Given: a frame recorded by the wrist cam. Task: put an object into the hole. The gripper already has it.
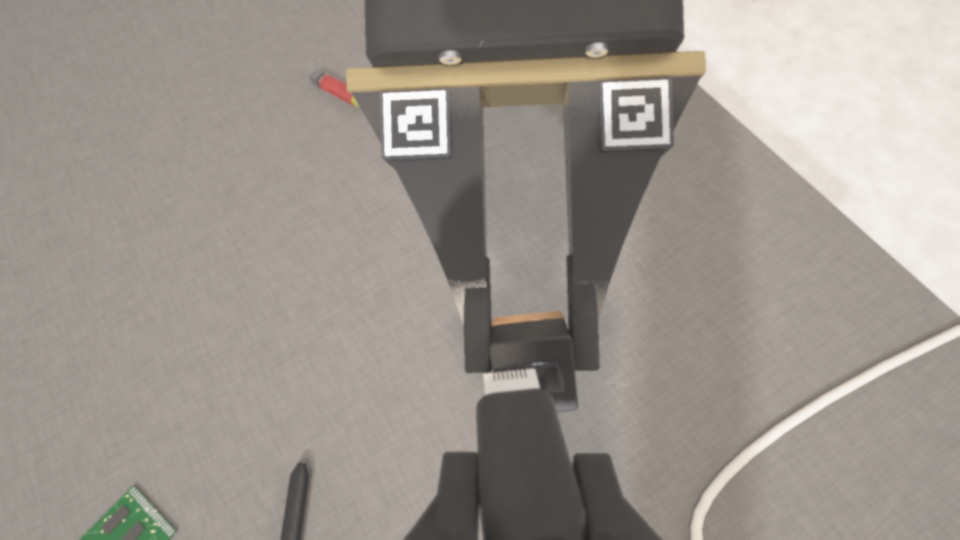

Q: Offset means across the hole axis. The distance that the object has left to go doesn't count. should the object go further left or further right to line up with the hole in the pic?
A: further right
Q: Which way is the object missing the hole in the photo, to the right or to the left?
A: It's missing it to the left.
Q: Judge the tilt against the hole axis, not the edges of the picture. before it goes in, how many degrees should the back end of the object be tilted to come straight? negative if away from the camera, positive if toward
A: +7°
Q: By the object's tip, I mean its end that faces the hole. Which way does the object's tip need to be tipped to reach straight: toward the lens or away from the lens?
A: Away from the lens, by 7°.
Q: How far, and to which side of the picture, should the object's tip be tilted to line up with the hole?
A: 3° to the right
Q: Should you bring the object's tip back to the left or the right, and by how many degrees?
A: The right, 3°
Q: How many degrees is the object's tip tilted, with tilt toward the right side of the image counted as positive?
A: -3°
